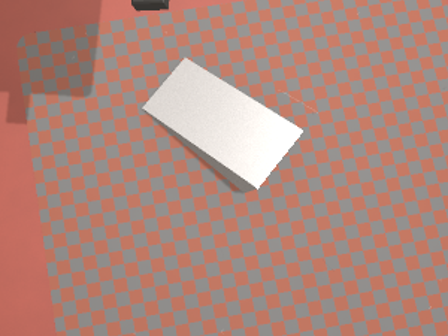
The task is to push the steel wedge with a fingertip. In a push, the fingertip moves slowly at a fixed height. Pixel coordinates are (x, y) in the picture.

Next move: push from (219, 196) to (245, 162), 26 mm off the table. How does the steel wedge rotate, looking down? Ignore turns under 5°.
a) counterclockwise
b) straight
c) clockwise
a
